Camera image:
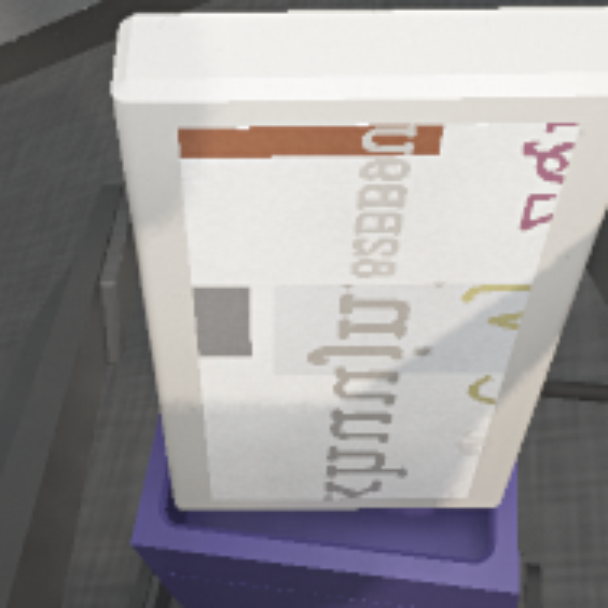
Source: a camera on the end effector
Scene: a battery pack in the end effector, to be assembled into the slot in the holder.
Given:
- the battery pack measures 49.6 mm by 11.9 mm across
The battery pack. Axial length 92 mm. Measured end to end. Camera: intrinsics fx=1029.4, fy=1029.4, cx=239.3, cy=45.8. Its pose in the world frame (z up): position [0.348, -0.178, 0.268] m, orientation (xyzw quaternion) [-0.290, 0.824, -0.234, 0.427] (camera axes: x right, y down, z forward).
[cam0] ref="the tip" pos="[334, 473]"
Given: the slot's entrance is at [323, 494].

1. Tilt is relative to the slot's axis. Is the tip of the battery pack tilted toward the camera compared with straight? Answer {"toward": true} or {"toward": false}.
{"toward": true}
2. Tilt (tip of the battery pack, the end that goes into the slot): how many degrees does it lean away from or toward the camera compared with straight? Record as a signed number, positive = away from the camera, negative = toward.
-2°
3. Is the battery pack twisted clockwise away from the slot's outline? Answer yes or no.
No
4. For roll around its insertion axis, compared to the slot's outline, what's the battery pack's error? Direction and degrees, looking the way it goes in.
Counterclockwise 10°
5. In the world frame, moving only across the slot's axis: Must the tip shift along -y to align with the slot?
no
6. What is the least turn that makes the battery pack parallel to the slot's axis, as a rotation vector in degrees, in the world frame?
[-9, 3, -3]
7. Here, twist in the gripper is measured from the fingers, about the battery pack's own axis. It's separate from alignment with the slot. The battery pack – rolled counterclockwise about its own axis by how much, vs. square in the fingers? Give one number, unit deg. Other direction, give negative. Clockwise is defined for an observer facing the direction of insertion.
0
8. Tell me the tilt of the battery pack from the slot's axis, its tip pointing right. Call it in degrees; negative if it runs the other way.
-10
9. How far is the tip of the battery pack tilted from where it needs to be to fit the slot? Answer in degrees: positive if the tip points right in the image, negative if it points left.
-10°
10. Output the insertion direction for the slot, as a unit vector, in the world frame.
[0.34, 0.26, -0.90]
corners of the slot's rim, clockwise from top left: [178, 437], [489, 468], [489, 559], [161, 519]
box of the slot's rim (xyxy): [161, 437, 489, 559]
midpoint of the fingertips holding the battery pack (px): [356, 203]
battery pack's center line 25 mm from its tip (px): [342, 394]
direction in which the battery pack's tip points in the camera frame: [0.02, 0.73, 0.69]
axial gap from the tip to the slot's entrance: 5 mm
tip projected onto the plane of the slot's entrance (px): [338, 484]
